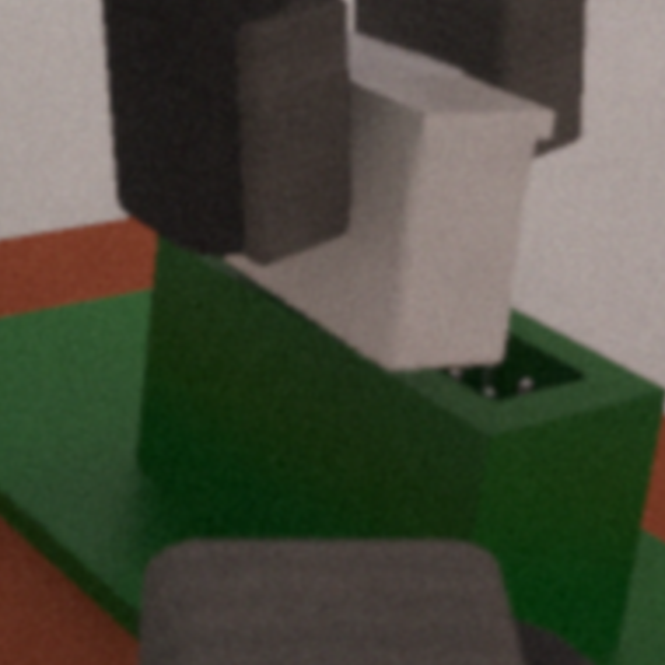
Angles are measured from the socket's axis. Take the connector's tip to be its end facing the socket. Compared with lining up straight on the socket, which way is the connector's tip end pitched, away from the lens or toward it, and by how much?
Toward the lens, 5.1°
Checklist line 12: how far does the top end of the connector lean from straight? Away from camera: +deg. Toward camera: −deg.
5.1°
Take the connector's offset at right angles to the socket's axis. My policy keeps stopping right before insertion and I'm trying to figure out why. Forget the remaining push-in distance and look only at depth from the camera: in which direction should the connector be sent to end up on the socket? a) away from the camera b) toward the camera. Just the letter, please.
a
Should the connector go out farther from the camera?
Yes
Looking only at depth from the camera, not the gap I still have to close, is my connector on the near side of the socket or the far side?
It's on the near side.
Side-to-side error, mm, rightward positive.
-5.7 mm
